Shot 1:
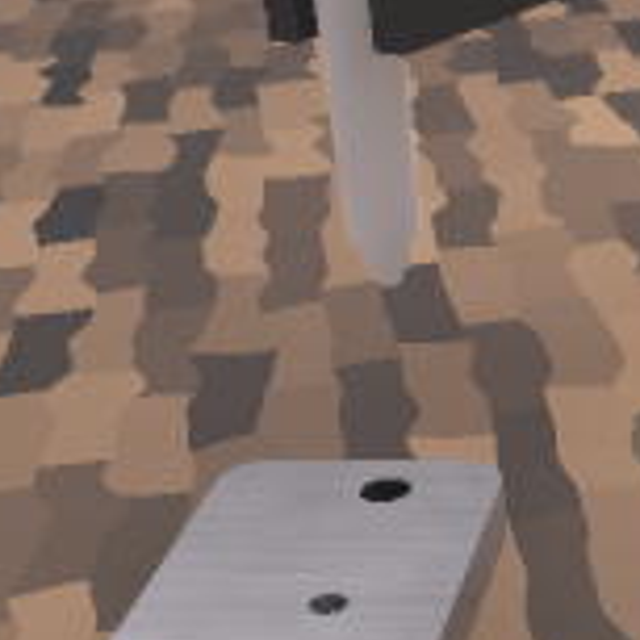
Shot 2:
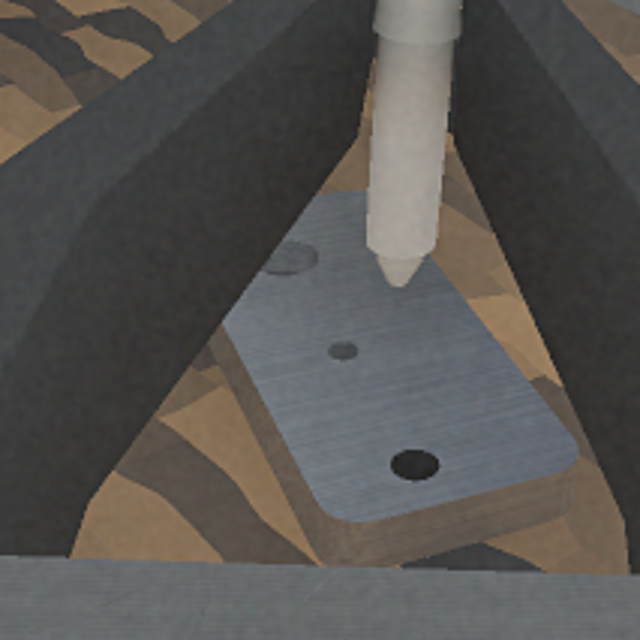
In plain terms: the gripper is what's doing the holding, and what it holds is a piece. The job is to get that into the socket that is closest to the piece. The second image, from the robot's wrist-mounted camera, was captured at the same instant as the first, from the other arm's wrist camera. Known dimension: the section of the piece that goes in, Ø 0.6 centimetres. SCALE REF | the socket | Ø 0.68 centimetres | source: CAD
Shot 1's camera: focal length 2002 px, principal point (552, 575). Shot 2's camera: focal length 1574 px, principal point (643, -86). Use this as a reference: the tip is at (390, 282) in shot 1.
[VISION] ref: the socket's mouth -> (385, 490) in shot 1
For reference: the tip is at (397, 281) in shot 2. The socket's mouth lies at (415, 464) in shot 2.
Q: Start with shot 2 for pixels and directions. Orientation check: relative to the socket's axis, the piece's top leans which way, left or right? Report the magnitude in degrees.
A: 0 degrees
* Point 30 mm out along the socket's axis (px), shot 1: (358, 271)
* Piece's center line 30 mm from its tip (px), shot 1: (361, 35)
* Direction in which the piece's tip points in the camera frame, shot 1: [0.07, 0.87, 0.49]
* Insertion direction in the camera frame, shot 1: [0.07, 0.87, 0.49]
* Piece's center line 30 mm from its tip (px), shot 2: (414, 71)
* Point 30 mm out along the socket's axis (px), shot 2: (431, 273)
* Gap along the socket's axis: 28.9 mm
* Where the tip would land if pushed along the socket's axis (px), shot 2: (383, 467)
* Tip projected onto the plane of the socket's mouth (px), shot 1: (414, 494)
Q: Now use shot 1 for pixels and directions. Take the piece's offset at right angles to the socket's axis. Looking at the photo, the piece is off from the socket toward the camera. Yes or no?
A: Yes
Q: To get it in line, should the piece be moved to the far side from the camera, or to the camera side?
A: To the far side from the camera, 2.2 mm.
